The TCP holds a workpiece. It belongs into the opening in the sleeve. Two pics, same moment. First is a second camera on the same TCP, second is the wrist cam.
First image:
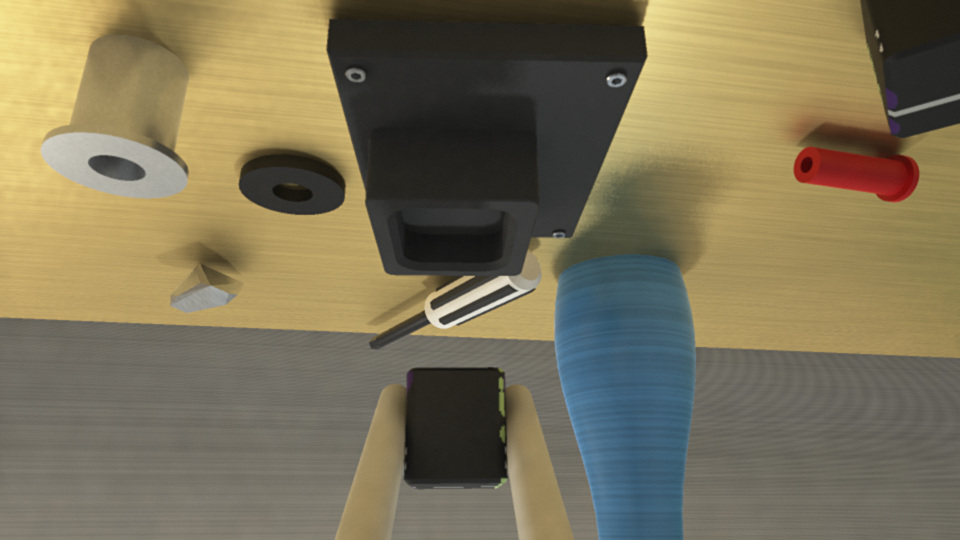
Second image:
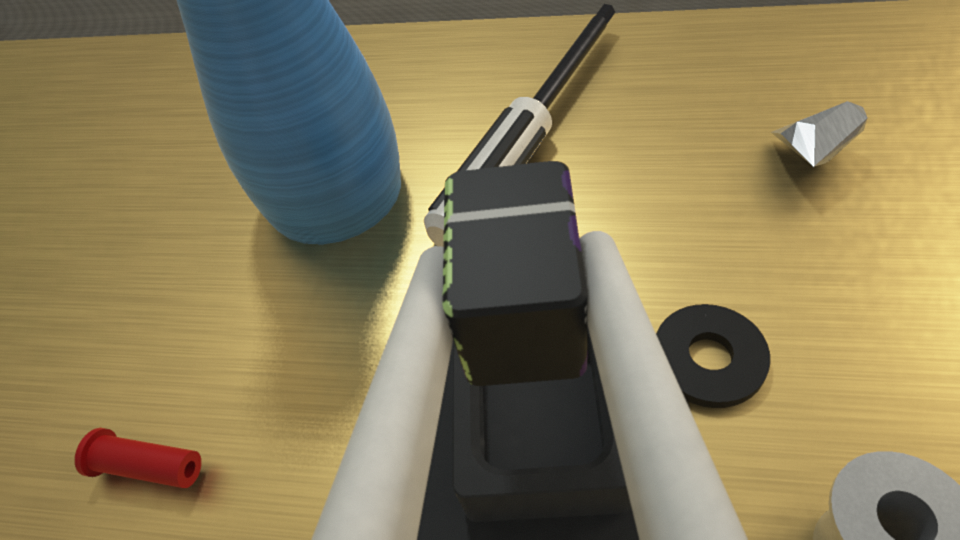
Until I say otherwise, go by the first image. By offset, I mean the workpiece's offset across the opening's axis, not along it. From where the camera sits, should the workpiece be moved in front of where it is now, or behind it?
behind
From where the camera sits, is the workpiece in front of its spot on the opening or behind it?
in front
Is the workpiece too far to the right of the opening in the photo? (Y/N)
Y
